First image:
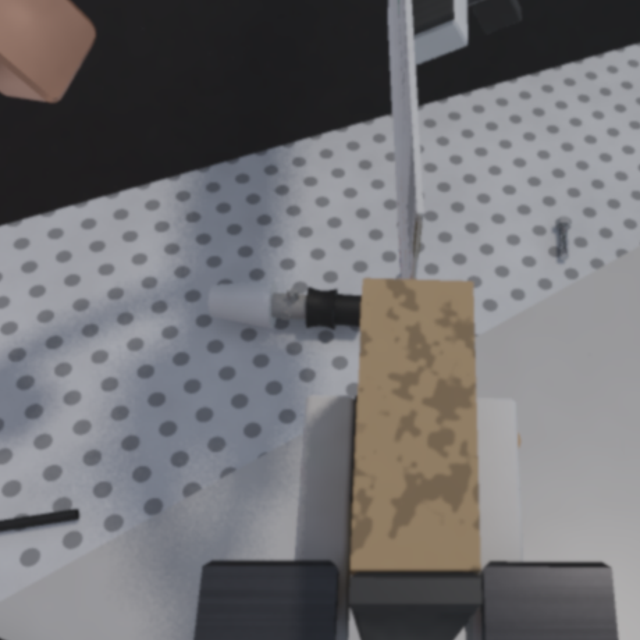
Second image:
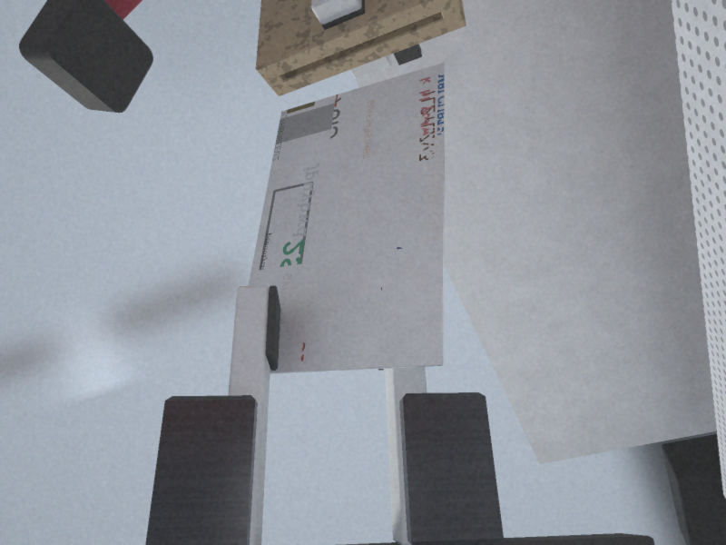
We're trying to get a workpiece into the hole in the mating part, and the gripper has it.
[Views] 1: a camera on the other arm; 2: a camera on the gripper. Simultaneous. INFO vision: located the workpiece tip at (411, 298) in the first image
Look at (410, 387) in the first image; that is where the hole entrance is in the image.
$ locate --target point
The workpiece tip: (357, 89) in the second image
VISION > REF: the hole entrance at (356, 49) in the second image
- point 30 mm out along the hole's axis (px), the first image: (412, 232)
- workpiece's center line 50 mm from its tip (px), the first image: (399, 60)
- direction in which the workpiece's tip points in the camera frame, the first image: [0.06, 0.95, -0.32]
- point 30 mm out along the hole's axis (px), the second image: (359, 124)
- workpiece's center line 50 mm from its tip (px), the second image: (342, 233)
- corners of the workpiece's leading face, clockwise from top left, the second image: (285, 109), (439, 63), (440, 65), (286, 111)
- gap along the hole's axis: 17 mm
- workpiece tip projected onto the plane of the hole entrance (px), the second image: (356, 49)
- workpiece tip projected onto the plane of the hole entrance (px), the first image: (410, 387)
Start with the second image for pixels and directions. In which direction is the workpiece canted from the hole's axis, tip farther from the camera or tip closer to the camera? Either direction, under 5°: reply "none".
none
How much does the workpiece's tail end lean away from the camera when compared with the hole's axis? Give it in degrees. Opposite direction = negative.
-1.1
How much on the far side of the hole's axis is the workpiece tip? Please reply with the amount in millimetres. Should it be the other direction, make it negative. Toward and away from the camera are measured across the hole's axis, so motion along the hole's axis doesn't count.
0
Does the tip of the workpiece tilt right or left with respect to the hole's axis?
right
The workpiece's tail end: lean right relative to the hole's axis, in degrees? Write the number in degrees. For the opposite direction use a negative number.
-5.9
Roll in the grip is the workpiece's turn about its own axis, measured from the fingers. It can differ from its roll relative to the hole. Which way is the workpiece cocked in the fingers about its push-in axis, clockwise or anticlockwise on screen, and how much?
anticlockwise, 30.0°
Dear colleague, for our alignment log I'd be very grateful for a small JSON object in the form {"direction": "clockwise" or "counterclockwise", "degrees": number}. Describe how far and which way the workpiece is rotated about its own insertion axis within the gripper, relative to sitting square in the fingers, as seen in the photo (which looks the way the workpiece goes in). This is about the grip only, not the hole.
{"direction": "counterclockwise", "degrees": 30.0}
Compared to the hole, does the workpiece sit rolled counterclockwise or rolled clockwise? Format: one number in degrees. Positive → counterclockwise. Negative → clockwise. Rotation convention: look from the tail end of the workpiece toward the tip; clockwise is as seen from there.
0.8
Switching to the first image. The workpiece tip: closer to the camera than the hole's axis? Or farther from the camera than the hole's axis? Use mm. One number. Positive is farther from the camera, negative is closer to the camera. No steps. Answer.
0
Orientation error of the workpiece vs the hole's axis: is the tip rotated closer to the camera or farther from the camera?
farther
